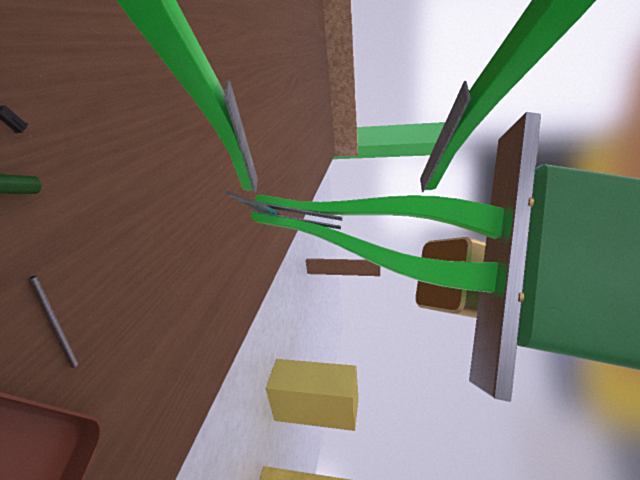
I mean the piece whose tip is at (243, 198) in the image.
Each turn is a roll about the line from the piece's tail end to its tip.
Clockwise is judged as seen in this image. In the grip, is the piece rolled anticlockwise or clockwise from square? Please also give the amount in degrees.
12 degrees clockwise

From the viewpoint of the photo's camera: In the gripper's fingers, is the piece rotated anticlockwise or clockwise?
Clockwise

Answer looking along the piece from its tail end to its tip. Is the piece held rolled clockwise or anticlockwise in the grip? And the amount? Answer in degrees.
12 degrees anticlockwise

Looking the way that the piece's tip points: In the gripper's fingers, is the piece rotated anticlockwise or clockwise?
Anticlockwise
